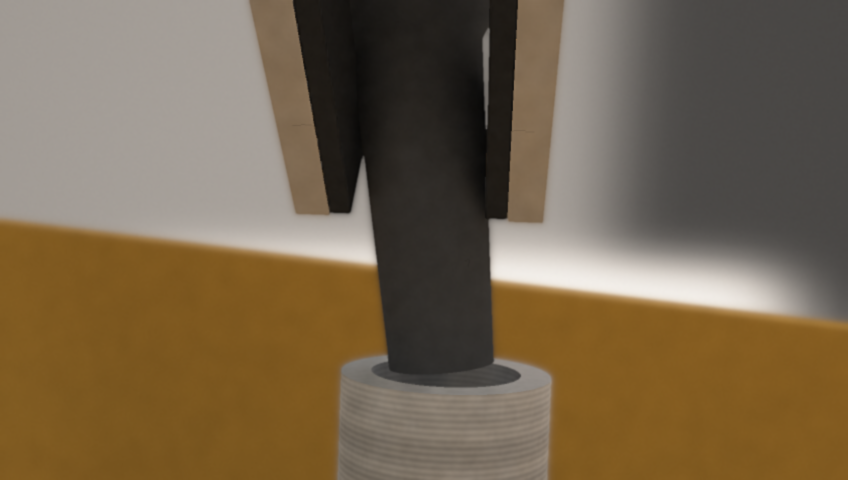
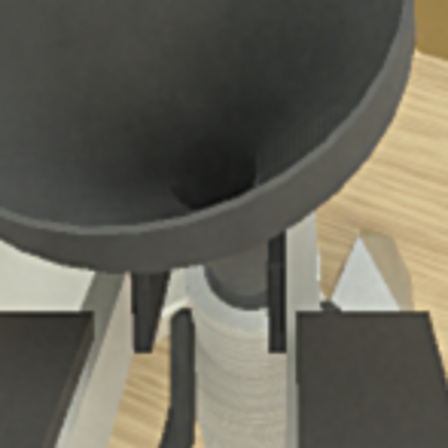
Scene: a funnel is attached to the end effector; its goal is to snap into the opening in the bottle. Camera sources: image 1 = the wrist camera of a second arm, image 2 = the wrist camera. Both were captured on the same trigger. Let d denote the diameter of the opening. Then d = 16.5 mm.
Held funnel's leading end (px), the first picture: [441, 364]
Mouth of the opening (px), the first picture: [445, 371]
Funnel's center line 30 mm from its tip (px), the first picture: [420, 91]
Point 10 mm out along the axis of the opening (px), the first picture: [449, 281]
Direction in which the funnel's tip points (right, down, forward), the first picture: [0.08, 1.00, 0.02]
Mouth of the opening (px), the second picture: [251, 264]
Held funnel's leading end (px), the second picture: [248, 262]
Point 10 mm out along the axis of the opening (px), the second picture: [249, 241]
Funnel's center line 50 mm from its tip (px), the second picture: [192, 118]
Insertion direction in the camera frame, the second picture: [0.00, 0.49, 0.87]
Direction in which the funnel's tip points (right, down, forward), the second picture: [0.11, 0.49, 0.86]
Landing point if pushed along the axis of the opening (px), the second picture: [248, 264]
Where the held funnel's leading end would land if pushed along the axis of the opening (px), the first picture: [441, 371]
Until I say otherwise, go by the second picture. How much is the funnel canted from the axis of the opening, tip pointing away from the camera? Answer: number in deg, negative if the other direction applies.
-0.9
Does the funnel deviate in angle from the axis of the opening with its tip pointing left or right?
Right
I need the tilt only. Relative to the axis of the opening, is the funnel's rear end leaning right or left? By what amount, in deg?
Left, 6.5°
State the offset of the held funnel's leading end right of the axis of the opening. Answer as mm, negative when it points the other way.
-0.5
